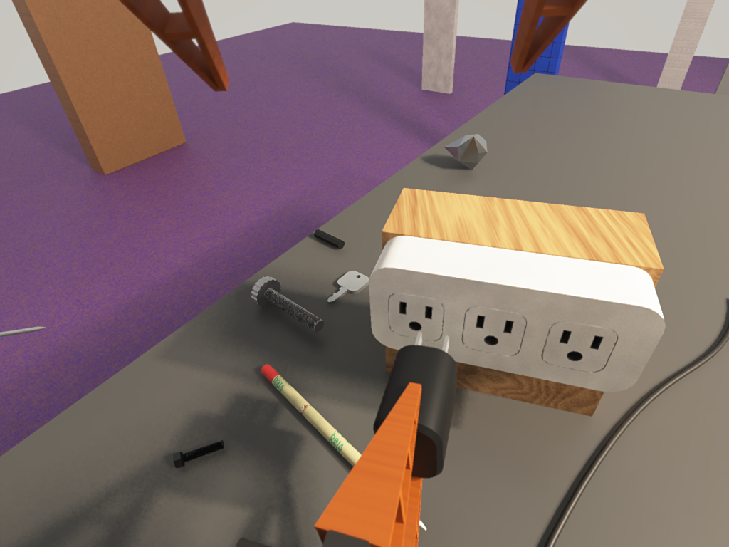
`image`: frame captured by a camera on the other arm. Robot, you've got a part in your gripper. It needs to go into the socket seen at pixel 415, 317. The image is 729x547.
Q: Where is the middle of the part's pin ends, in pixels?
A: [433, 345]

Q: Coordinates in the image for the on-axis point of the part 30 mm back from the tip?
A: [421, 397]

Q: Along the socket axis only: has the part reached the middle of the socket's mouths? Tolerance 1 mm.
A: no

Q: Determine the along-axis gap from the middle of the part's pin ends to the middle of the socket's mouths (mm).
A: 10 mm

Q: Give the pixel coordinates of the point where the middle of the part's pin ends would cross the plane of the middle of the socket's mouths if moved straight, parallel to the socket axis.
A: [437, 331]

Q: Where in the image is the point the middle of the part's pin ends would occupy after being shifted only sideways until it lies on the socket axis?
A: [411, 331]

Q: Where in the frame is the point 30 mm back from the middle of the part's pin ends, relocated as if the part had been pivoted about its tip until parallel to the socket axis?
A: [421, 397]

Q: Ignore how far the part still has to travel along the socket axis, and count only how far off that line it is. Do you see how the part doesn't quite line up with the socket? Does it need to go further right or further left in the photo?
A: It needs to go further left.

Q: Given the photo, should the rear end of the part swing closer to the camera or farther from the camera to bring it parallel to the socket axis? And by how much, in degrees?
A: 0 degrees

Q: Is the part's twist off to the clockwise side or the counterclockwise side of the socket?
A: counterclockwise

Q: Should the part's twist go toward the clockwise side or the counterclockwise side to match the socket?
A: clockwise

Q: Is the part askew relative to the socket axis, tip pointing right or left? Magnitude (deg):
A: 0 degrees

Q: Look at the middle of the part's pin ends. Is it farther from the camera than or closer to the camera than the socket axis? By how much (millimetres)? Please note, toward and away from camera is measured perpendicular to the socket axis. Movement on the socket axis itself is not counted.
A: farther, 5 mm
